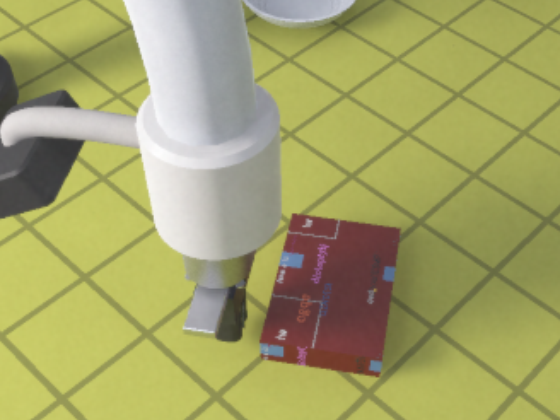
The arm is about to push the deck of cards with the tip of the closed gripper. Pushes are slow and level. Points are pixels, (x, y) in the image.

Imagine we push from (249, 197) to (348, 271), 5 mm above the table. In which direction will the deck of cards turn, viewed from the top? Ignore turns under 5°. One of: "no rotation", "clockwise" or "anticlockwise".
clockwise
